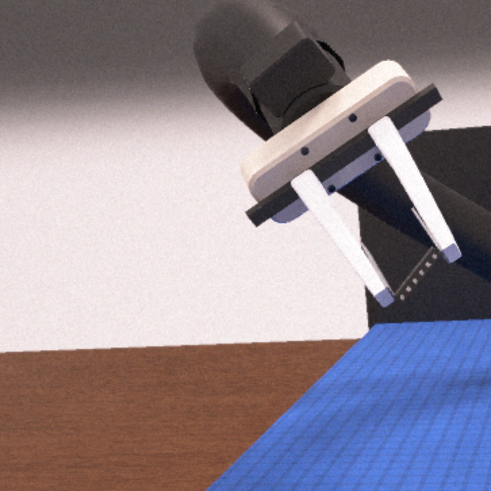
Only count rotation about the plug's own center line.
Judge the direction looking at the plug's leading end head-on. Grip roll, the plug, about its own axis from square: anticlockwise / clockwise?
anticlockwise
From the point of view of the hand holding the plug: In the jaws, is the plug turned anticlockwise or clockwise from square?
clockwise
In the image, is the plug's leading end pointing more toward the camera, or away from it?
toward
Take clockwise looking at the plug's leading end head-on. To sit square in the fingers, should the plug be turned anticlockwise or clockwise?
clockwise
